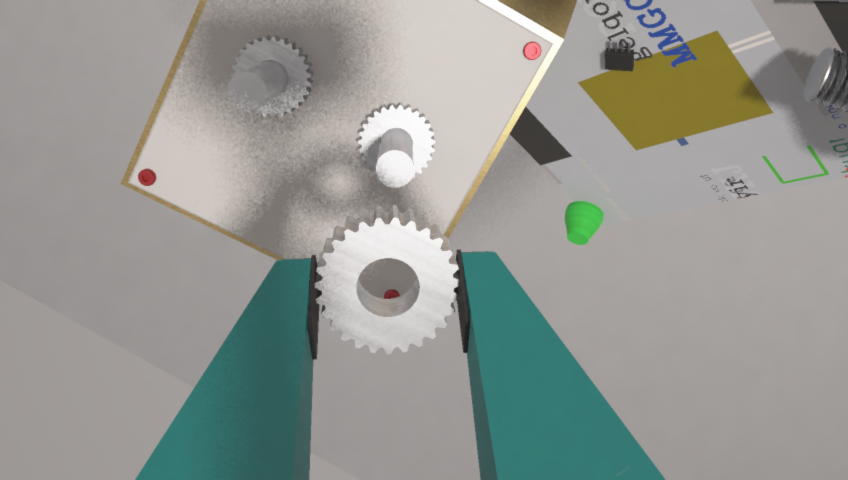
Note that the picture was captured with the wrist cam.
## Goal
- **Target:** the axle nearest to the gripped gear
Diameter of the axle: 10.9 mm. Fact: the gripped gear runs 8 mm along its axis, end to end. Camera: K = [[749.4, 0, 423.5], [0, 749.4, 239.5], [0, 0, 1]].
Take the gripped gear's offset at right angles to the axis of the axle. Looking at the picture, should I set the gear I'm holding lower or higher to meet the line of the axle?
higher
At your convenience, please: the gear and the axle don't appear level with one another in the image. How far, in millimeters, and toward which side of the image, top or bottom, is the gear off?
Toward the bottom, 1.8 mm
